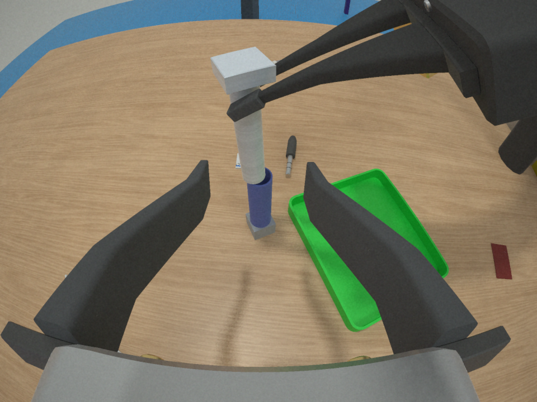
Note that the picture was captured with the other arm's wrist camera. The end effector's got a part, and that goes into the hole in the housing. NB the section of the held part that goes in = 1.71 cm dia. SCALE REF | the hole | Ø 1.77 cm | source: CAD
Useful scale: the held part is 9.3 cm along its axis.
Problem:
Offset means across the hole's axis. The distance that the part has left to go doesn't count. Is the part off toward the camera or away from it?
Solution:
toward

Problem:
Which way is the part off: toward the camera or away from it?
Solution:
Toward the camera, 3.2 mm.

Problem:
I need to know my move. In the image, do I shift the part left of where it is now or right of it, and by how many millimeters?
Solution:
Right of it, 4.2 mm

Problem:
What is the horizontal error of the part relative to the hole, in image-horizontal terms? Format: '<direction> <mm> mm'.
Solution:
left 4.2 mm

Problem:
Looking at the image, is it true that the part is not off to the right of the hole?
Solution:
Yes

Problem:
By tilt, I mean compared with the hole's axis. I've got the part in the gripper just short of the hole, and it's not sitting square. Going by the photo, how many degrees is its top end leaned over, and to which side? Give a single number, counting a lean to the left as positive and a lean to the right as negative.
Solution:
2°

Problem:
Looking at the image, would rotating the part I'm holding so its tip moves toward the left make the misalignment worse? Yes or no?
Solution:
No
